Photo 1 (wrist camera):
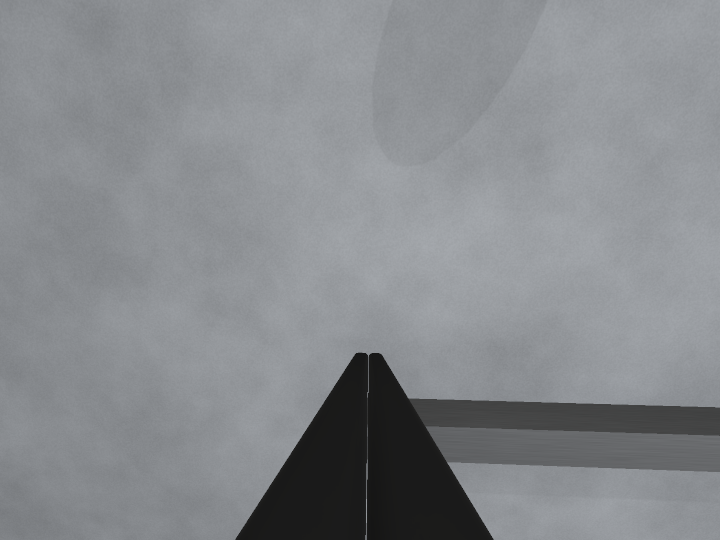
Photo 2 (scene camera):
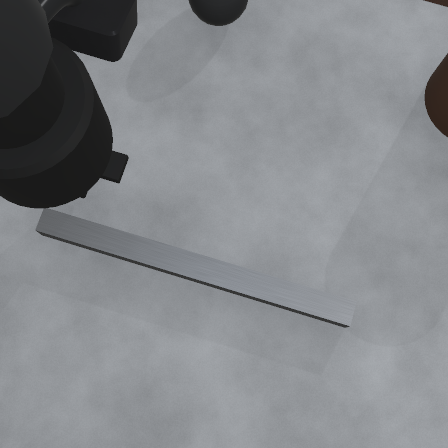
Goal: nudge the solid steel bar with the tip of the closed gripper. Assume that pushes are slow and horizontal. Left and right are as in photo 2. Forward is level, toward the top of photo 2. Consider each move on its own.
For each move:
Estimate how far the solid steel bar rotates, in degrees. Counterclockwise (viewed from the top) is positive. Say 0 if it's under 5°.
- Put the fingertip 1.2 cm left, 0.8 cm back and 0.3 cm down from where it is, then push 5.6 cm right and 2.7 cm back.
0
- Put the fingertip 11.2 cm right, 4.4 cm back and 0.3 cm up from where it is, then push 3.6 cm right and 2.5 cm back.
0
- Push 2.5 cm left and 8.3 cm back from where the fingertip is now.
28
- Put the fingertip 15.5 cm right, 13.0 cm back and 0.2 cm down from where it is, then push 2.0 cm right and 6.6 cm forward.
15
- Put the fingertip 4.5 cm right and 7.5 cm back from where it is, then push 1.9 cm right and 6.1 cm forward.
-25
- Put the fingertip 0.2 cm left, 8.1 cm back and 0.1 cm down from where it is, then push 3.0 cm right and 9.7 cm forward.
-29
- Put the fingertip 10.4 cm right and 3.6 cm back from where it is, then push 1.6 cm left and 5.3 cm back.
-22
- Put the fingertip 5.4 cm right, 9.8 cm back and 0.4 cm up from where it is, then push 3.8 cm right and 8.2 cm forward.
-28
